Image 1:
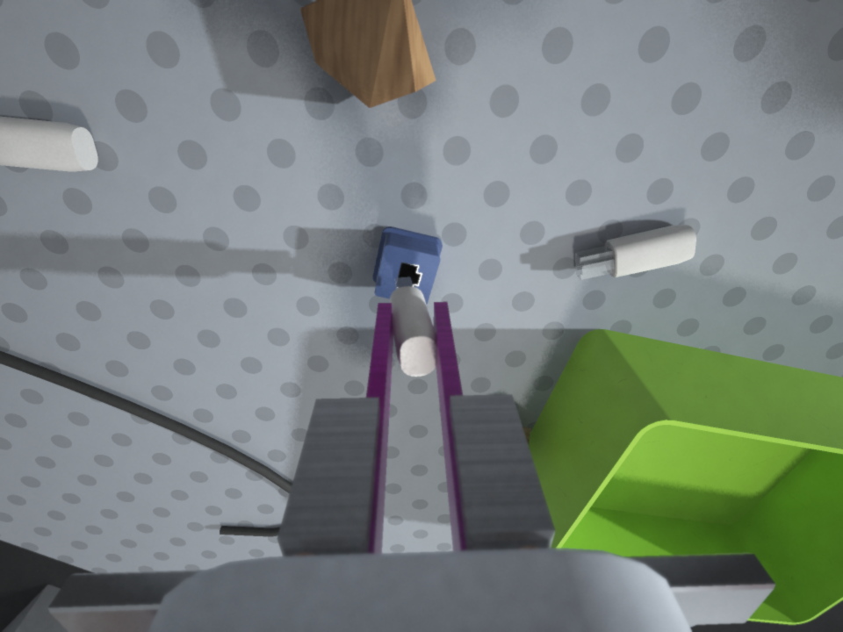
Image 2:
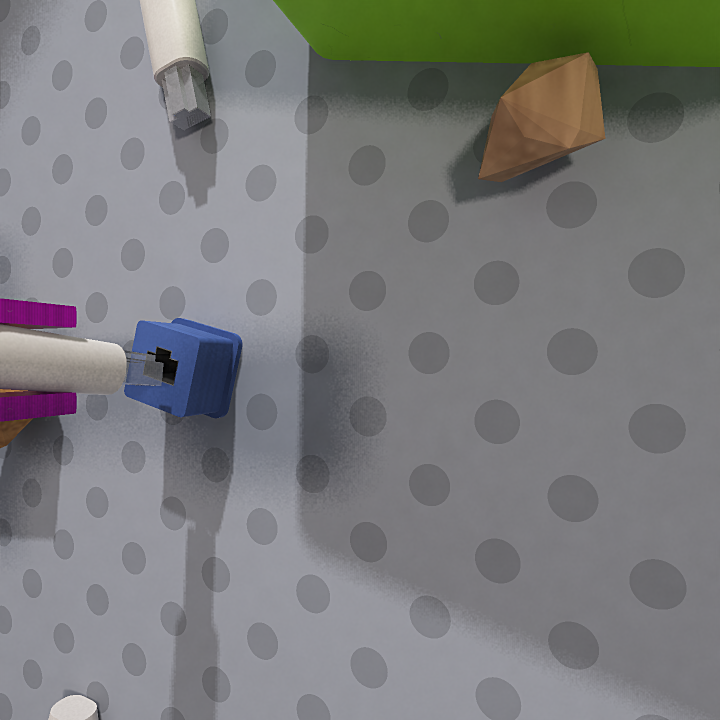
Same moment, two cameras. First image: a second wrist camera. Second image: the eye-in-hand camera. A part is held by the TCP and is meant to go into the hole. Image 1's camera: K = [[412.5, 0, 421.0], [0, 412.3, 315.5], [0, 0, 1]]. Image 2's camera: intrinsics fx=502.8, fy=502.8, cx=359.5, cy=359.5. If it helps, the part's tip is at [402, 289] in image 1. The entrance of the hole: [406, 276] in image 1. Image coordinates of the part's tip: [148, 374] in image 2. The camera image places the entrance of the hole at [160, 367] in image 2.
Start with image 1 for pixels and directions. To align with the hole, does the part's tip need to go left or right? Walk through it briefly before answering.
Tip at [402, 289], hole at [406, 276]
Gap along the axis ≈ 7.3 mm
Pushed straight in, it lands at [403, 281]
Its miss has a component of 3.6 px left
Scale that way ≈ 2.25 px/mm
Offset = 3.6 / 2.25 = 1.6 mm
Final answer: Right
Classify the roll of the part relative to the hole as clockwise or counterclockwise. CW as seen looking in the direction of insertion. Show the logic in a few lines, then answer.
Across its tip, its midline runs from [392, 290] to [413, 288]
Matched to the hole, that would run from [392, 287] to [412, 291]
So it's rolled about 15° counterclockwise
Final answer: Counterclockwise
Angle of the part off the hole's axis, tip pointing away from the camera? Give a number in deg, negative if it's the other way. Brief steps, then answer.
Tip at [402, 289]
50 mm back along its center line: [418, 356]
If it were straight, that would be at [401, 359]
The difference has a component of 3.0 px closer to the camera
At about 2.45 px/mm, that's 3.0 / 2.45 = 1.2 mm
Its rear end leans asin(1.2 / 50) = 1° that way, so its tip points farther from the camera
Final answer: +1
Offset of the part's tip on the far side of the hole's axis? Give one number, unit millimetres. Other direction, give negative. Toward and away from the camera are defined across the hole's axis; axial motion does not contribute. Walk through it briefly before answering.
Image 1: tip at [402, 289], hole at [406, 276]
Image 2: tip at [148, 374], hole at [160, 367]
Let g be the gap along the axis, d the offset away from image 1's camera, and s the offset to the right in image 1
s ≈ -1.6 mm
In image 1 it looks 5.5 mm out along the axis: 0.43 g + 0.9 d + 0.01 s = 5.5
In image 2 it looks 3.3 mm out along the axis: 0.7 g - 0.71 d - 0.04 s = 3.3
Solving: g = 7.3 mm, d = 2.6 mm
Final answer: +2.6
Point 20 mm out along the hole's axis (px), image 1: [406, 298]
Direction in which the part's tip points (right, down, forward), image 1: [-0.14, -0.49, 0.86]
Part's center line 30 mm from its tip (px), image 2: [48, 362]
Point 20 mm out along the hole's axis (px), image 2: [104, 369]
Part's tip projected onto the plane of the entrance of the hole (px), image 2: [166, 373]
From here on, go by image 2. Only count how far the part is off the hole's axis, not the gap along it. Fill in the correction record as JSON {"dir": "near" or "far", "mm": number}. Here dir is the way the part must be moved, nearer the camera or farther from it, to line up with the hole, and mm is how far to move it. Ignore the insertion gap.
{"dir": "far", "mm": 2.5}
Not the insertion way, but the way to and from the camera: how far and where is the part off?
2.5 mm too close to the camera
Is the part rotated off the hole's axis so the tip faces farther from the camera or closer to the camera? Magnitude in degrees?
Closer, 1°
